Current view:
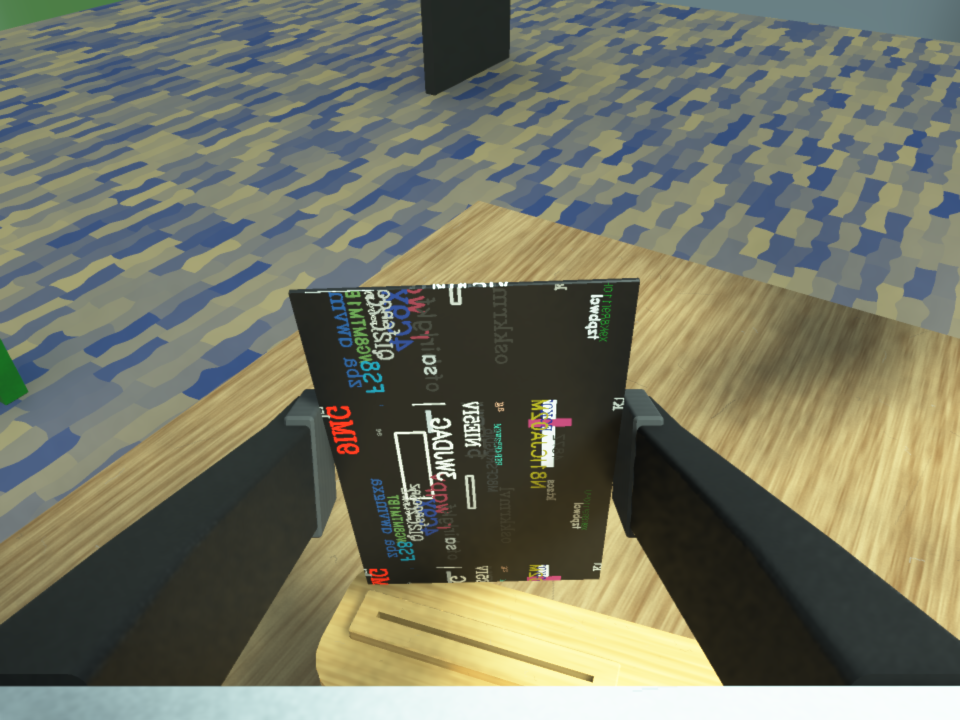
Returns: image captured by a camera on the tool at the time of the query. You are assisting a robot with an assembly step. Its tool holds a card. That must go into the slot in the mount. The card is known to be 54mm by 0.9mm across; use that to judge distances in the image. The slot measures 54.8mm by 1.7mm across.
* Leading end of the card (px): (483, 580)
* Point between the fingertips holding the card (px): (474, 445)
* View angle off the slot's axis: 30°
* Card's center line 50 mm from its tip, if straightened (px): (481, 426)
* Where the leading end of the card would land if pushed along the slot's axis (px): (483, 620)
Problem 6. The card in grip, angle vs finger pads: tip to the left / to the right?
Right
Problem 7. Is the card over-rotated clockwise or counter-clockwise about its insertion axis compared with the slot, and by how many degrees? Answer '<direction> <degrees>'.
counter-clockwise 18
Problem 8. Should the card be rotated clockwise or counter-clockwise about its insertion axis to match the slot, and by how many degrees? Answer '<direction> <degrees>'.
clockwise 18
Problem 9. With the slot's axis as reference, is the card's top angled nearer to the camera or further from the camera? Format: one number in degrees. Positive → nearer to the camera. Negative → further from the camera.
4
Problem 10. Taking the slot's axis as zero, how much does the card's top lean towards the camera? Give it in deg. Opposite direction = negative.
4
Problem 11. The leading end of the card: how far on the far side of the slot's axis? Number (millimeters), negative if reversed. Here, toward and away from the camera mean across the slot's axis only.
6.7
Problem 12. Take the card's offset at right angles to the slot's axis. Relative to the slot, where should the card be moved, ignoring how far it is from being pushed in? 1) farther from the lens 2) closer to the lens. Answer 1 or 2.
2
